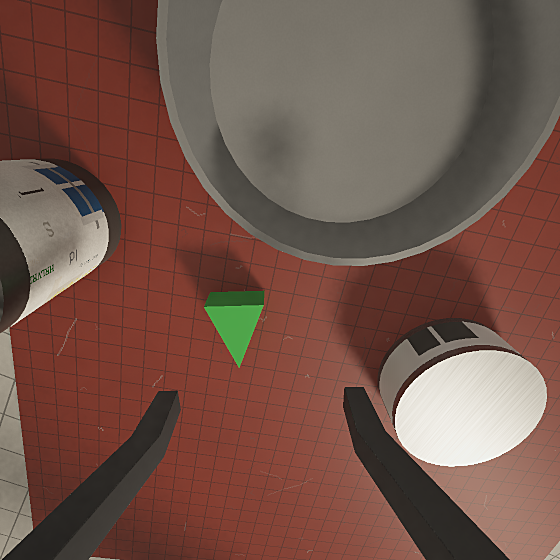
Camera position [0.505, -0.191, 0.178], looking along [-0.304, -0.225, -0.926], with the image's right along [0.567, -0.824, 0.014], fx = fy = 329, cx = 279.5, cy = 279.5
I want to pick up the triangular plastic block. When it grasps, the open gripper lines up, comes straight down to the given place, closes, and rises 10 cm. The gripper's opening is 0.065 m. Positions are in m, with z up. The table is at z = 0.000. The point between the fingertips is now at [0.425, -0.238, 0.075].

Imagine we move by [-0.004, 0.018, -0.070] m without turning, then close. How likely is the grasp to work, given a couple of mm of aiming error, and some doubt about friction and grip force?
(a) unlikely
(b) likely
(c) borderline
b
